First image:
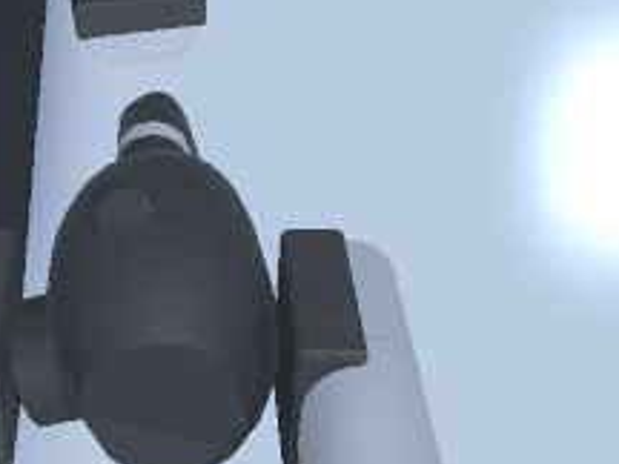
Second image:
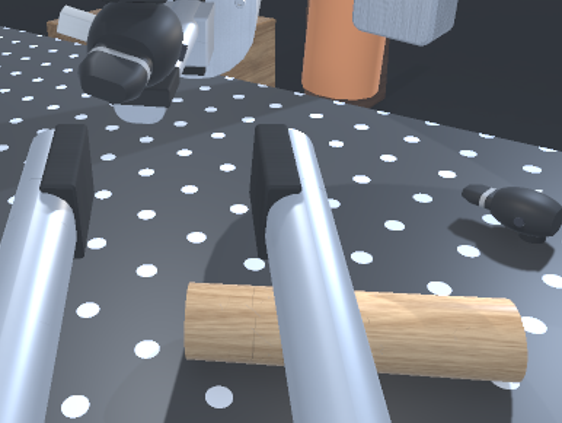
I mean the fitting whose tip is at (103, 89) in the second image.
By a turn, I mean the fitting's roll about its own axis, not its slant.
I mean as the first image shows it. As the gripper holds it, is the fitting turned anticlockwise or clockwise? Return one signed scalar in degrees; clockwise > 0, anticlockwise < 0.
-16

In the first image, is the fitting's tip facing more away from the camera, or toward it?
Away

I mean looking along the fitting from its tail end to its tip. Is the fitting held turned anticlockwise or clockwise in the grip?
Anticlockwise

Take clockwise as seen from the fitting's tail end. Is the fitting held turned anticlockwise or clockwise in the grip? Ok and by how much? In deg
Anticlockwise, 16°
